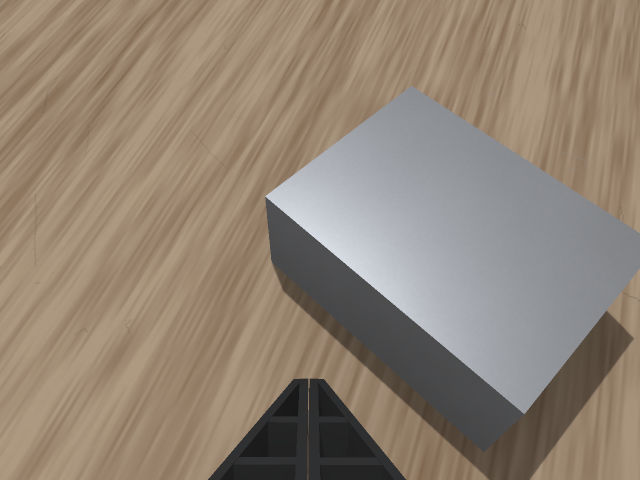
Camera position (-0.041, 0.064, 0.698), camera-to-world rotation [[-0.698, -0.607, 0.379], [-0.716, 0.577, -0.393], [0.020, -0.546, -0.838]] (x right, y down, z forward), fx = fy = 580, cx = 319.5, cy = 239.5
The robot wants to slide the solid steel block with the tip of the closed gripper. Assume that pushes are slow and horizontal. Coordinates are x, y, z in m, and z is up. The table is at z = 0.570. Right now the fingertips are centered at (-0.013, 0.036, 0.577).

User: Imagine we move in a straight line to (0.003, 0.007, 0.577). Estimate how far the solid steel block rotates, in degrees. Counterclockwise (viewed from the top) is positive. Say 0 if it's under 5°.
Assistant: -18

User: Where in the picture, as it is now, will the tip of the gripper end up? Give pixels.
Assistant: (352, 268)

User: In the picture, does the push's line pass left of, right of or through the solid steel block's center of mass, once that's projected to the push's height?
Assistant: Left of it

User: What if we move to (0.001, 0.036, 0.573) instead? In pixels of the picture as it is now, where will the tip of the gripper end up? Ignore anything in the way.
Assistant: (266, 358)

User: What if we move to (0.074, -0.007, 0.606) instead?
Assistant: (199, 2)
